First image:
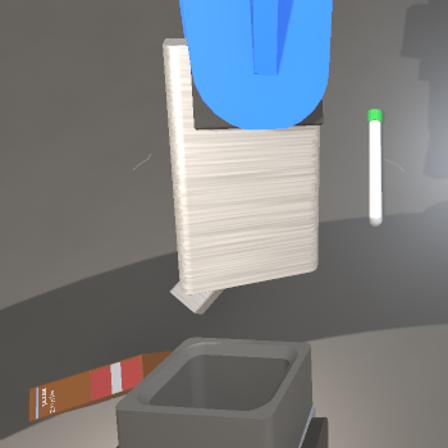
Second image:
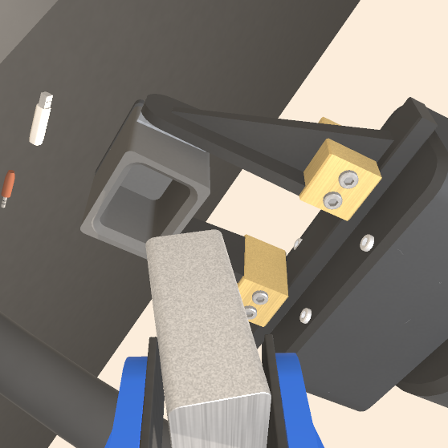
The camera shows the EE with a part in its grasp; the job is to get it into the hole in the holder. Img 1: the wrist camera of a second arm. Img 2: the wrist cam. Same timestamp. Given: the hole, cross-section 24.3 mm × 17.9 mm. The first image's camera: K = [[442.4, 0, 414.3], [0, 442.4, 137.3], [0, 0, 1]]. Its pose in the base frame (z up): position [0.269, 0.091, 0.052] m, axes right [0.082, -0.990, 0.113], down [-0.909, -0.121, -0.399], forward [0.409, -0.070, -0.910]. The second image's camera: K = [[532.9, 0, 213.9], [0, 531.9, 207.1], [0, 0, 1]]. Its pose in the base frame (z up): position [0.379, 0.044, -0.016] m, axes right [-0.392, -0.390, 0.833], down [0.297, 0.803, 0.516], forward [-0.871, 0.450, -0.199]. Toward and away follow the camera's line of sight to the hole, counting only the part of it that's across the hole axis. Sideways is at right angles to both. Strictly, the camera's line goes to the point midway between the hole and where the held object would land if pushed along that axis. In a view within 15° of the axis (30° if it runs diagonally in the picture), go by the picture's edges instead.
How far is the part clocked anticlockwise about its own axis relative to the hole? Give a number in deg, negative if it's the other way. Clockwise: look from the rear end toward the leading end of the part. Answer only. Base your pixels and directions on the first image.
32
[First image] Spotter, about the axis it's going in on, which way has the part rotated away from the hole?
Counterclockwise
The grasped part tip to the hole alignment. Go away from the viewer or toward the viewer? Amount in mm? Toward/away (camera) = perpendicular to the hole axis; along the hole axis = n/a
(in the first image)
Away, 12.1 mm
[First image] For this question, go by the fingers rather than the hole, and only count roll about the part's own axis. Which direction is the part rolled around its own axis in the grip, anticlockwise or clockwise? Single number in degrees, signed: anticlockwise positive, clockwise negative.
0
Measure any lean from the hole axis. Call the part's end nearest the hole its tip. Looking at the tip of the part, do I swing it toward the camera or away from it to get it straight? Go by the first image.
Toward
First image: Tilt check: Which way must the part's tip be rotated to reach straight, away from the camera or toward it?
The tip must be rotated 9° toward the camera.
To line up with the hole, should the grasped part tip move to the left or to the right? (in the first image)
Left
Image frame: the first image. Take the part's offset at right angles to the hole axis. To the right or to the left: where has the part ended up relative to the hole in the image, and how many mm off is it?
To the right, 5.8 mm
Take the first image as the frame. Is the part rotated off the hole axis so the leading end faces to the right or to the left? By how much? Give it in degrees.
Left, 1°
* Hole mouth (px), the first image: [223, 372]
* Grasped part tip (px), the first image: [248, 259]
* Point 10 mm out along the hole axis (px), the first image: [221, 329]
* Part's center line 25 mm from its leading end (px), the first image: [245, 133]
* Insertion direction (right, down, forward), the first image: [0.00, 0.99, 0.11]
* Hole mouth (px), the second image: [143, 211]
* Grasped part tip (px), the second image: [186, 271]
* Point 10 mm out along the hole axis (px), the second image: [140, 234]
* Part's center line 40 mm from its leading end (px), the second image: [220, 435]
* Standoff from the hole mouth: 29.0 mm
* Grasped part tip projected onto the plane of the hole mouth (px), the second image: [188, 195]
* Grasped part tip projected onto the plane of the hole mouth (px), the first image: [255, 400]
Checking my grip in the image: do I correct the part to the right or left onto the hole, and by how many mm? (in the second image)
Left, 11.7 mm
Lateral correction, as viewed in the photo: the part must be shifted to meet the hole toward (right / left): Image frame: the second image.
Left
